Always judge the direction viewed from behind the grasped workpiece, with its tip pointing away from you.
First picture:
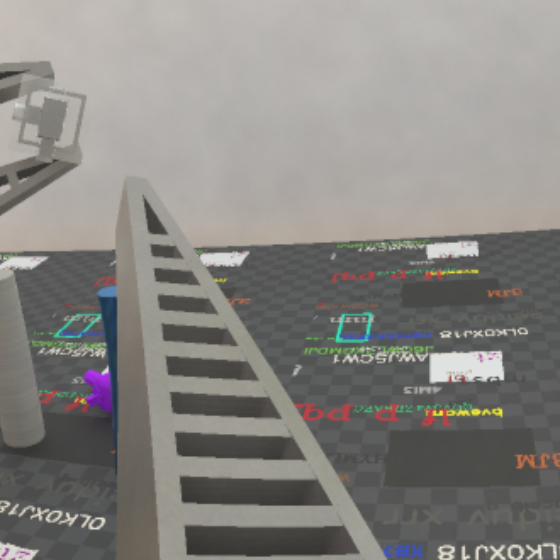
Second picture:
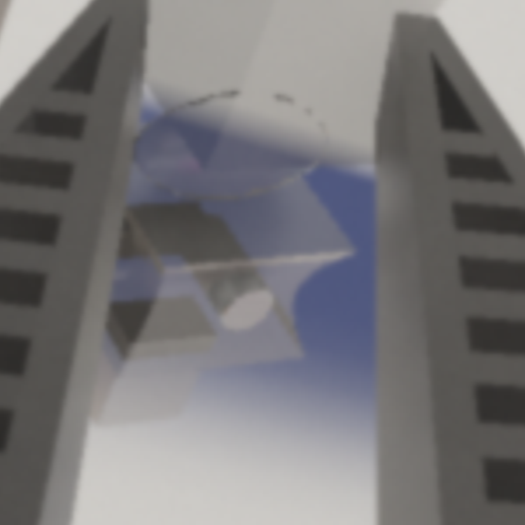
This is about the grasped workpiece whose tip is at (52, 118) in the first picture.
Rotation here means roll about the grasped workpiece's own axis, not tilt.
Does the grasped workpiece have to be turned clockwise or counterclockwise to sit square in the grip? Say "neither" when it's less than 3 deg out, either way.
clockwise
